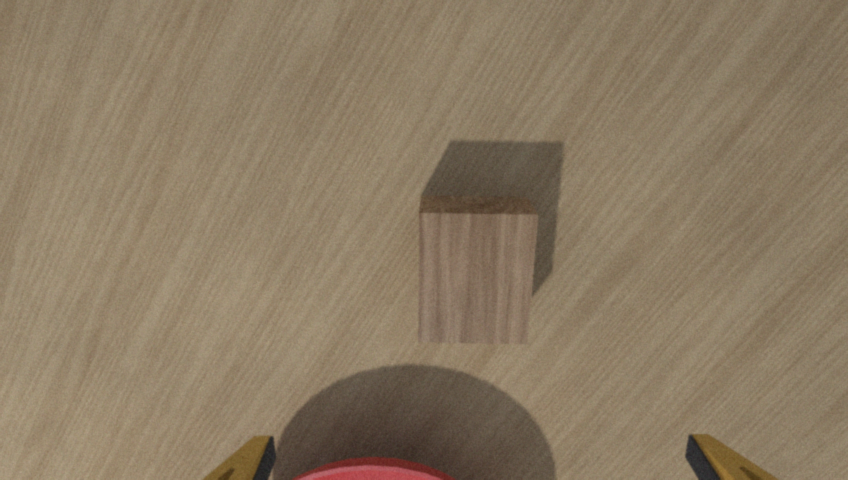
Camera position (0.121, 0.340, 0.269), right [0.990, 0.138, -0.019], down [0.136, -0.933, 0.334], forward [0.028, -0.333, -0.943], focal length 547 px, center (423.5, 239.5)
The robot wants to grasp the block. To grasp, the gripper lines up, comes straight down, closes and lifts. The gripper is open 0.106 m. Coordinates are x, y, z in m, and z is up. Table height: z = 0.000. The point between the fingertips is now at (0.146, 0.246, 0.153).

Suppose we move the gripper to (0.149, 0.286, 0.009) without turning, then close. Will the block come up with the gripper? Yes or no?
No

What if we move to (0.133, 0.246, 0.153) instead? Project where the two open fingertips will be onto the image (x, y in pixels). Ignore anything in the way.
(225, 440) and (636, 439)

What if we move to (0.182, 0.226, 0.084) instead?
(411, 376) and (684, 374)
